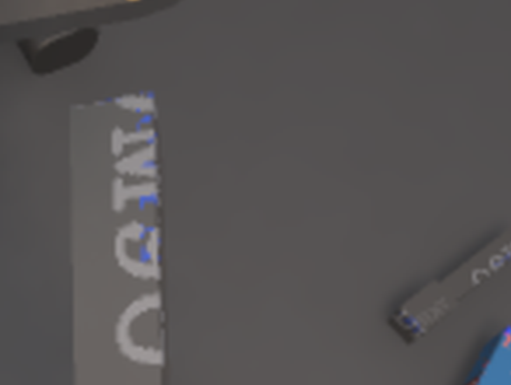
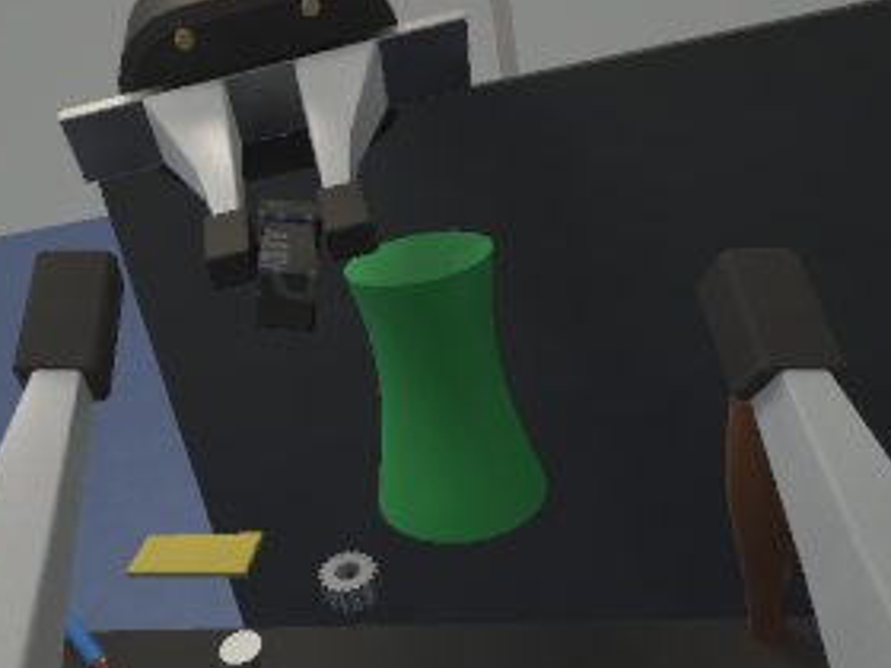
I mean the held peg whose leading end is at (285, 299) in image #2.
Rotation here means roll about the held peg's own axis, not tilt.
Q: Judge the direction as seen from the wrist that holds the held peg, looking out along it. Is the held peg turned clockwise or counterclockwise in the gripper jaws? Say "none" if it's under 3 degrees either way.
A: counterclockwise
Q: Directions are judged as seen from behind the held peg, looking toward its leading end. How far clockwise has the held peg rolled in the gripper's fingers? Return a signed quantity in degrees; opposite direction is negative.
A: -18
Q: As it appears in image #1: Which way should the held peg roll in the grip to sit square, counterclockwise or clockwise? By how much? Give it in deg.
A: clockwise, 18 degrees
